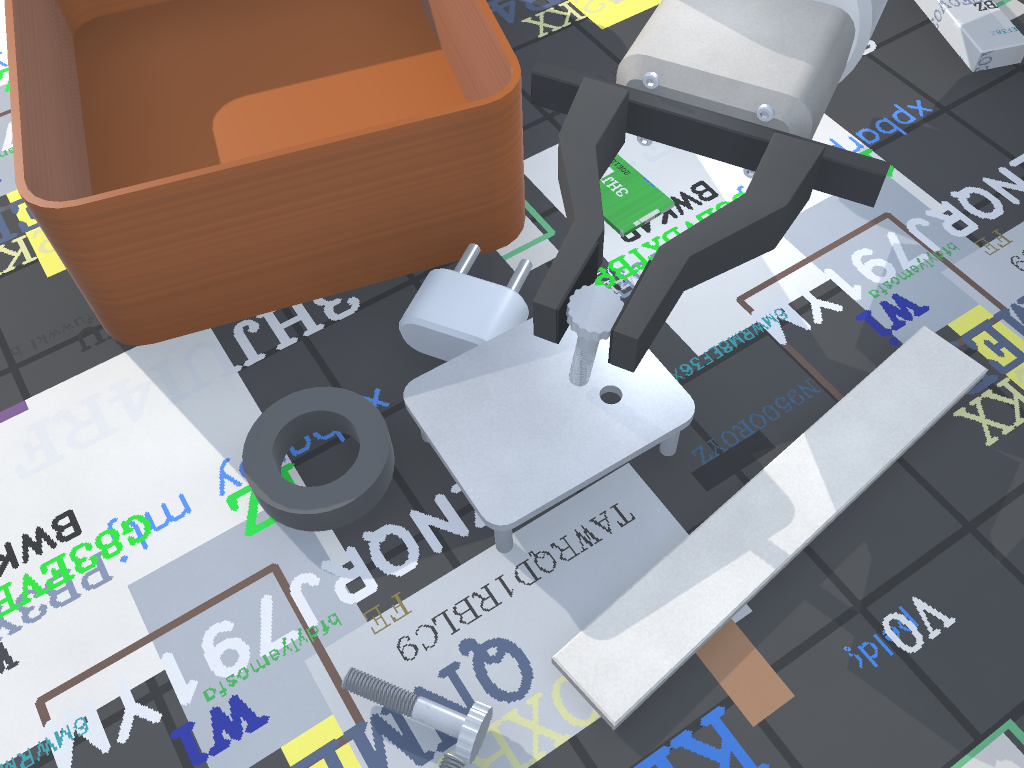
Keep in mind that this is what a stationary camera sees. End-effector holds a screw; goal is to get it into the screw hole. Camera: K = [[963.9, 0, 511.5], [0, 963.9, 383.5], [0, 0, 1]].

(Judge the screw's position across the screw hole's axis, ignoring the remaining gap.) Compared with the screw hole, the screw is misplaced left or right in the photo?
Left

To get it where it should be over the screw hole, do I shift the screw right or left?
right

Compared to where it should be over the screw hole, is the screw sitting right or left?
left

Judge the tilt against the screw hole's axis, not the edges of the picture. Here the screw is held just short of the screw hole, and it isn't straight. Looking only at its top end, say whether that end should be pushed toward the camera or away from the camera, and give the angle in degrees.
Away from the camera, 6.6°

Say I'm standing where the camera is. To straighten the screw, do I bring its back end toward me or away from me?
Away

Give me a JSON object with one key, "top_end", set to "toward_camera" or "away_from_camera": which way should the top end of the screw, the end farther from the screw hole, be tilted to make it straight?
{"top_end": "away_from_camera"}

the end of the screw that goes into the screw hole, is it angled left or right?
left

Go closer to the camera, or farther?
Closer.
